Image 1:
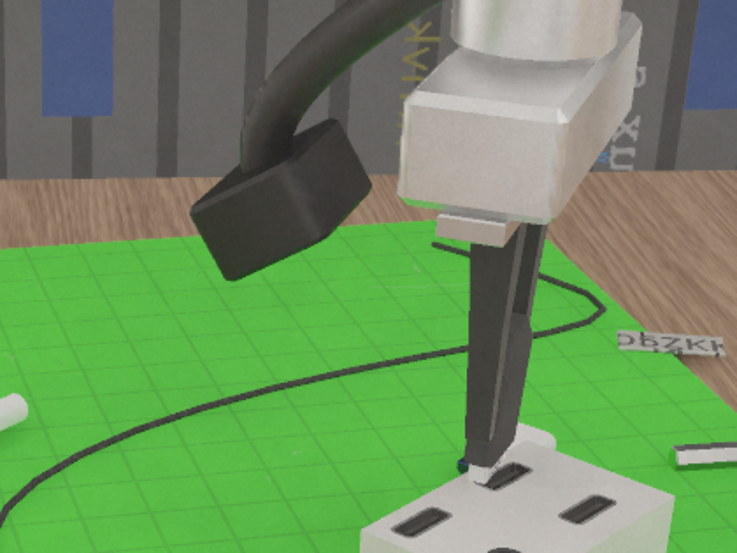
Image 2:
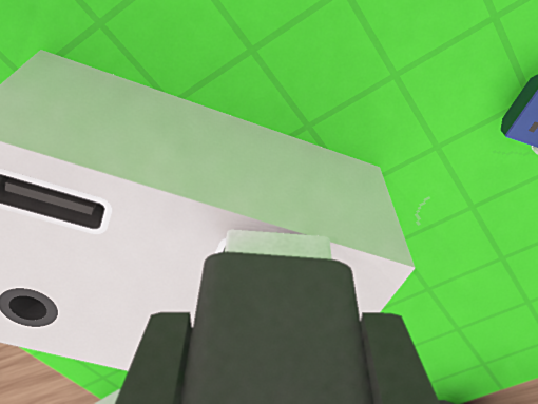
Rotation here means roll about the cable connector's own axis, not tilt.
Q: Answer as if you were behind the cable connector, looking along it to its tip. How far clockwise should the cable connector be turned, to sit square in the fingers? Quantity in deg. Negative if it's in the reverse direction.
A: -5

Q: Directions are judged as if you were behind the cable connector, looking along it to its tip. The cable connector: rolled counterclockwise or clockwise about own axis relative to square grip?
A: clockwise

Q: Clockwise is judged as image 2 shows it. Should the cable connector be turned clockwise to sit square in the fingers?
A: no
